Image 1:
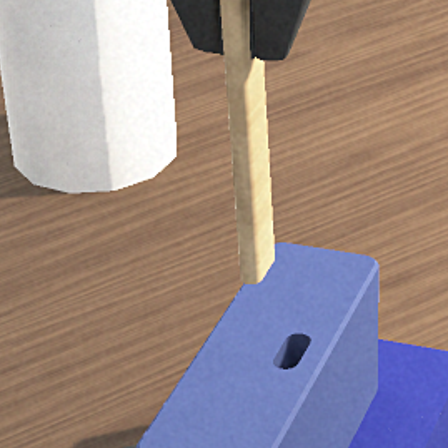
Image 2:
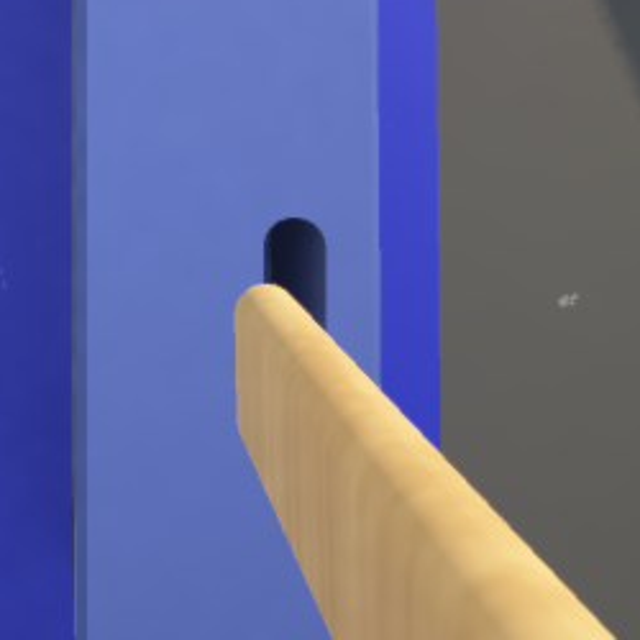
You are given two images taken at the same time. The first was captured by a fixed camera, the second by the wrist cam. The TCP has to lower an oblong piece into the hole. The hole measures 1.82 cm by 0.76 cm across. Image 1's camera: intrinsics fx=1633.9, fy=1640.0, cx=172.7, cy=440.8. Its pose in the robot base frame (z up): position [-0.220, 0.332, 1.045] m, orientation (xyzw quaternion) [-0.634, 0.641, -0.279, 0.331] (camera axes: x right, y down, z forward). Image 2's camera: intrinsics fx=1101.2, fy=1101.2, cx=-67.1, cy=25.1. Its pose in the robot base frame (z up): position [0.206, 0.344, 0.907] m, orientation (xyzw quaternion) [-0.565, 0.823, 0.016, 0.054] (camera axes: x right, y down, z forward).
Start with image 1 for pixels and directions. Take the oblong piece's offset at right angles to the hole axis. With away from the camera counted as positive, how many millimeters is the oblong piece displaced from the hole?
1 mm

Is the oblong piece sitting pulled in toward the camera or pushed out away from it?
Pushed out away from the camera, 1 mm.

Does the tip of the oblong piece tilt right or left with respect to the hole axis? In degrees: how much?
right, 1.0°

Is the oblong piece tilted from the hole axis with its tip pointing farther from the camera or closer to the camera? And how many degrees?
closer, 0.5°

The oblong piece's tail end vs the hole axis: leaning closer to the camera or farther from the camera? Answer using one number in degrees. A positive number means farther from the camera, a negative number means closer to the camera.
+0.5

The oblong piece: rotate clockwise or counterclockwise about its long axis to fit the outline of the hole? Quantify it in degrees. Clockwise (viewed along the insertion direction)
clockwise, 1.0°
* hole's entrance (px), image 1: [292, 351]
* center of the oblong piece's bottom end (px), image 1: [257, 268]
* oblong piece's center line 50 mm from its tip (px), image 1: [247, 107]
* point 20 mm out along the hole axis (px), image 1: [290, 293]
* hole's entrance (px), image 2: [295, 290]
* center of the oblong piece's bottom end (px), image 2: [267, 368]
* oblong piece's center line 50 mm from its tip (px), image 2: [425, 615]
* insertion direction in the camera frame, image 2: [0.11, 0.03, 0.99]
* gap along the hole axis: 28 mm
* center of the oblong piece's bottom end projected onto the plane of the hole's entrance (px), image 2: [223, 306]
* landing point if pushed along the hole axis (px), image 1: [261, 350]
